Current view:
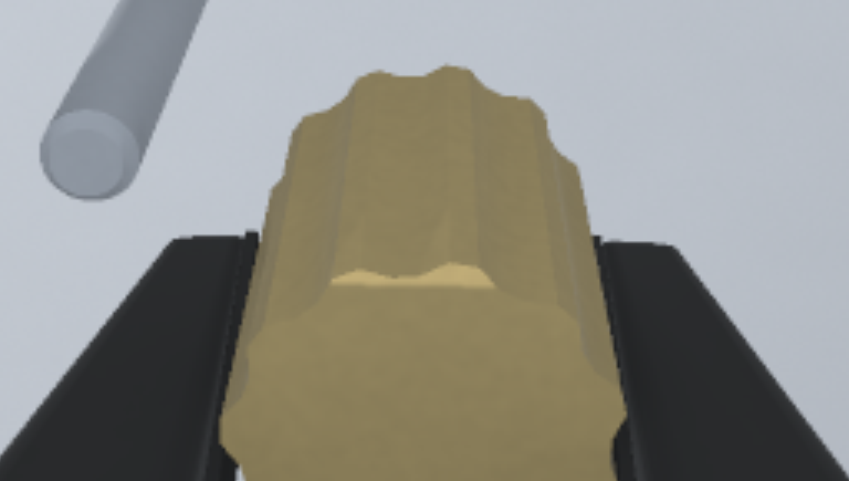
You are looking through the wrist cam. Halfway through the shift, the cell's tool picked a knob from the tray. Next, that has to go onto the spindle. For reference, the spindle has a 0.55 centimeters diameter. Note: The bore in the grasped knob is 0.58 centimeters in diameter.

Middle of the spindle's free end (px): (86, 163)
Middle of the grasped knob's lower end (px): (426, 207)
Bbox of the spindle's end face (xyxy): [49, 129, 123, 196]
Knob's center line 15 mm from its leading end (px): (424, 400)
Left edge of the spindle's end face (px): (49, 154)
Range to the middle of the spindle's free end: 7.8 cm
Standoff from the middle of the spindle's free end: 0 mm
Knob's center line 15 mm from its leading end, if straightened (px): (424, 400)
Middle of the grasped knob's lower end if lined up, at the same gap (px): (85, 164)
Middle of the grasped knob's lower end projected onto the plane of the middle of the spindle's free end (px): (426, 206)
